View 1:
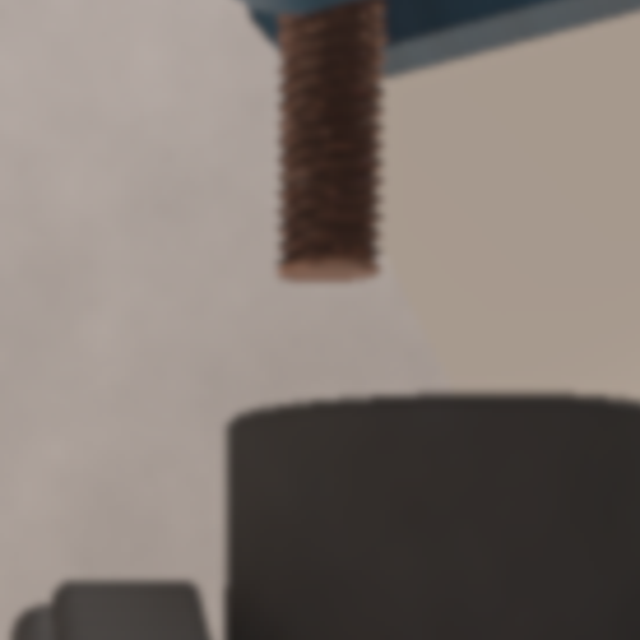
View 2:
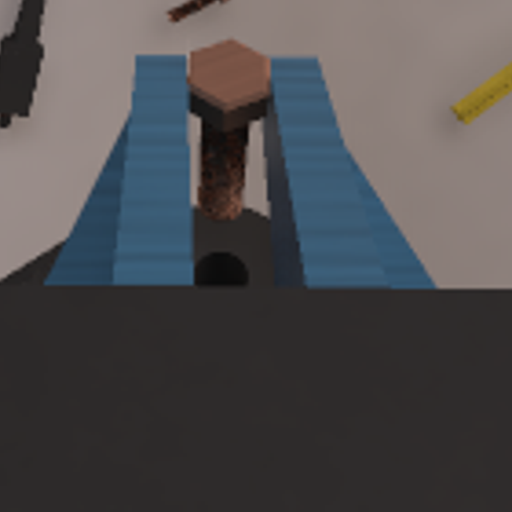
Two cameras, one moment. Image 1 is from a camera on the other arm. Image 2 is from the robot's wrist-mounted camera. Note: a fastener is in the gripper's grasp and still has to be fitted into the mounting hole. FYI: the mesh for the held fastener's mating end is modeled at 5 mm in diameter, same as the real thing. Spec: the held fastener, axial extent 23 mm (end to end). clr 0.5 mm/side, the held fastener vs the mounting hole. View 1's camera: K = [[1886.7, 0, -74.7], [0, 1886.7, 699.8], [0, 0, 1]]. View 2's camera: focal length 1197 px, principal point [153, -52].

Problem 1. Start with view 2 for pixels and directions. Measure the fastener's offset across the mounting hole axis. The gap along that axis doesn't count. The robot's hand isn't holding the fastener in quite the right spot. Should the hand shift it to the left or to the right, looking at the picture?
It should shift it to the right.

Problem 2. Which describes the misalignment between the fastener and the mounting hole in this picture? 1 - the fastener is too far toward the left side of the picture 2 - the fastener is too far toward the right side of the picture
1

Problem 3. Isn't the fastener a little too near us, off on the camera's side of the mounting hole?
No

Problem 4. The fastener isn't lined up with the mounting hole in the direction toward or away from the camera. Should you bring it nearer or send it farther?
Nearer
